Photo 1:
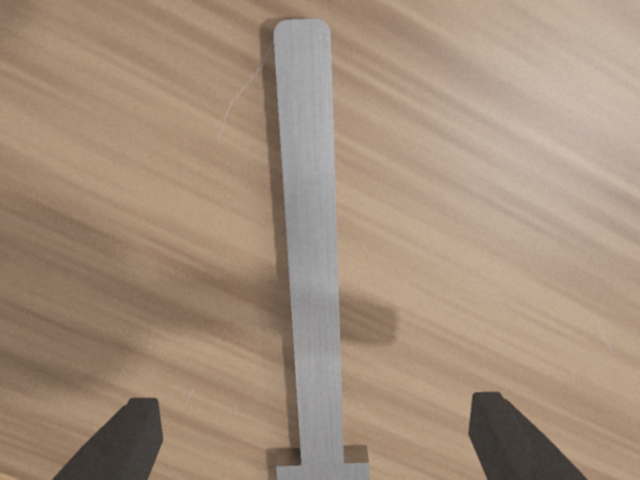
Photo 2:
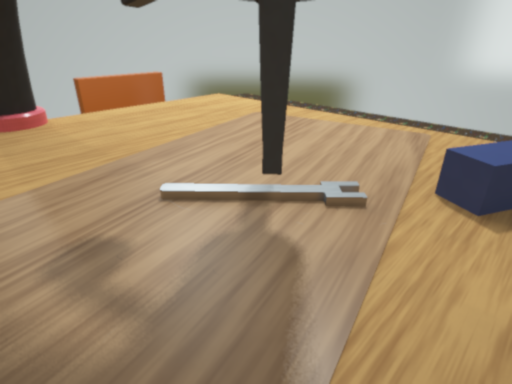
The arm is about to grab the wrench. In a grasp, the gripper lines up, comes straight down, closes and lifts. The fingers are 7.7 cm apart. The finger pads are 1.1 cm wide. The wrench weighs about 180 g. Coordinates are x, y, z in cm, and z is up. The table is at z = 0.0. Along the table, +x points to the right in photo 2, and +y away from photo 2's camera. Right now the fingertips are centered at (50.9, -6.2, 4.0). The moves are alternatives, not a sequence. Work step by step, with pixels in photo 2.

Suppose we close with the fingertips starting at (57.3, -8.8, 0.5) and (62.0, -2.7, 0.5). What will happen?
Open fingertips: (353, 206) and (386, 176)
Their height above the table: 0.5 cm
Way in: clear.
The fingers overlap it by 0.3 cm from their tips.
They only catch its edge, so the first finger pushes it aside.
Answer: A finger catches its edge, and pushes it aside.

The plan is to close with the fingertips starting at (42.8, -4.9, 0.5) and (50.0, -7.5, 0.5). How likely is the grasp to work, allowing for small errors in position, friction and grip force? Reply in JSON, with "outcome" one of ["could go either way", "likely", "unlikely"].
Open fingertips: (178, 184) and (260, 198)
Their height above the table: 0.5 cm
Way in: a finger hits the wrench at (173, 184).
Answer: {"outcome": "unlikely"}

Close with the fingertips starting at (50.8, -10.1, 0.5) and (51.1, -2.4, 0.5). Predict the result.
Open fingertips: (270, 214) and (271, 175)
Their height above the table: 0.5 cm
Way in: clear.
The fingers overlap it by 0.4 cm from their tips.
Width at the pads: 1.3 cm
Once gripped, the pads press on it head-on.
Weight: about 180 g
Center of mass: (270, 192), 0.1 cm horizontally from the middle of where it's gripped
The pads can hold that.
Answer: It's held firmly, and lifts cleanly.

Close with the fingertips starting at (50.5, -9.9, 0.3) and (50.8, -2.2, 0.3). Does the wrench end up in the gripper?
Open fingertips: (266, 214) and (268, 175)
Their height above the table: 0.3 cm
Way in: clear.
The fingers overlap it by 0.5 cm from their tips.
Width at the pads: 1.3 cm
Once gripped, the pads press on it head-on.
Weight: about 180 g
Center of mass: (270, 192), 0.3 cm horizontally from the middle of where it's gripped
The pads can hold that.
Answer: Yes.

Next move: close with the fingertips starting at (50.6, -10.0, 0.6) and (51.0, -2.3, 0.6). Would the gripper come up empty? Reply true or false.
Open fingertips: (268, 212) and (269, 173)
Their height above the table: 0.6 cm
Way in: clear.
The fingers overlap it by 0.3 cm from their tips.
Width at the pads: 1.4 cm
Once gripped, the pads press on it head-on.
Weight: about 180 g
Center of mass: (270, 192), 0.1 cm horizontally from the middle of where it's gripped
The pads can hold that.
Answer: false
